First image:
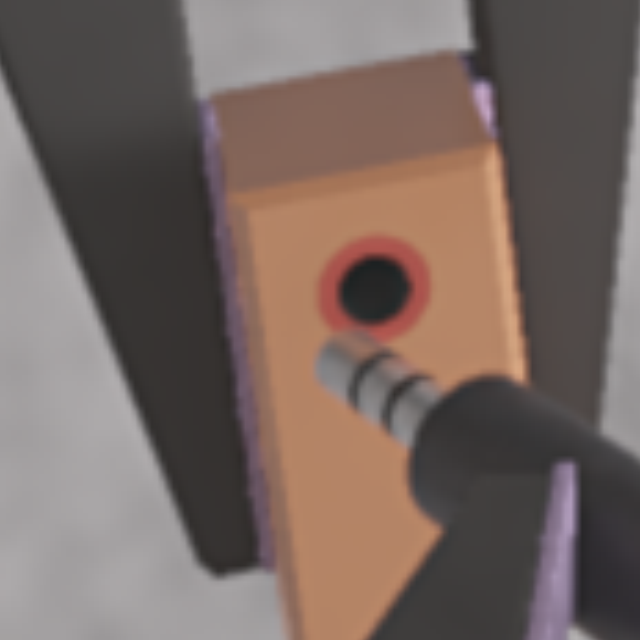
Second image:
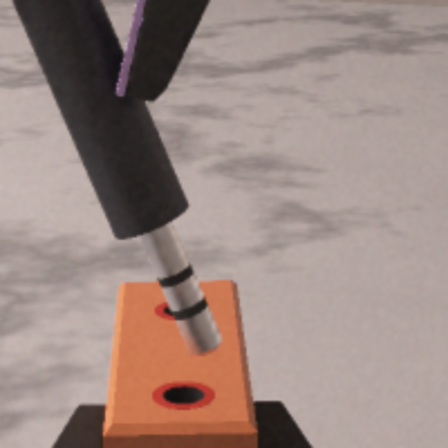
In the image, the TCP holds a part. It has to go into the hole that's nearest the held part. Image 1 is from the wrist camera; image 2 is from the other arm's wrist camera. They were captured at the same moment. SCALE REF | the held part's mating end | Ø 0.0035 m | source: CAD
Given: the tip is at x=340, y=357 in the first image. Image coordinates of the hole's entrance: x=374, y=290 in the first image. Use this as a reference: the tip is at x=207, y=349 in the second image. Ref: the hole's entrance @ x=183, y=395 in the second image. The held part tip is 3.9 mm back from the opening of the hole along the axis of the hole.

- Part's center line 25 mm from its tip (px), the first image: x=597, y=534
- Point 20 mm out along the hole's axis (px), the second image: x=180, y=194
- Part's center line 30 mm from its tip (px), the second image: x=86, y=68
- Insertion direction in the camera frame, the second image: [0.01, 0.99, 0.13]
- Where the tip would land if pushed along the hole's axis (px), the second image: x=208, y=387
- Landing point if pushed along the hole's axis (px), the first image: x=332, y=328
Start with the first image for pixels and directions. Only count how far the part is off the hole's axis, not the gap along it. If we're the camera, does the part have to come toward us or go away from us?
toward us
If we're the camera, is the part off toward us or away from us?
away from us
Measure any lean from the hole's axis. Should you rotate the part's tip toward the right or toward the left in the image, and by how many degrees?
Toward the right, 21°
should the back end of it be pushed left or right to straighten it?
left
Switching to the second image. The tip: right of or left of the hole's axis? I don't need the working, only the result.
Right
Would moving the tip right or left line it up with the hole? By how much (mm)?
Left, 2.4 mm
